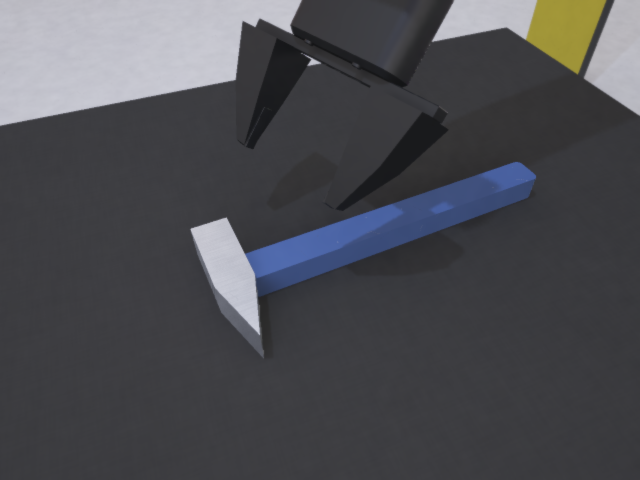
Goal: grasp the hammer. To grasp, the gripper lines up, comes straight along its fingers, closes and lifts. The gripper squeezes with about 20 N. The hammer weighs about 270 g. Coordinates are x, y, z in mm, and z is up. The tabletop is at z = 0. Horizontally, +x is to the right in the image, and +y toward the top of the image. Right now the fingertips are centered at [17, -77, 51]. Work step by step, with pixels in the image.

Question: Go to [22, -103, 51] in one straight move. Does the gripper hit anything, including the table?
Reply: Path of the gripper's tip: [285, 174] to [292, 207]
Height above the table: 51 mm to 51 mm
Nothing is in the way.
Answer: No
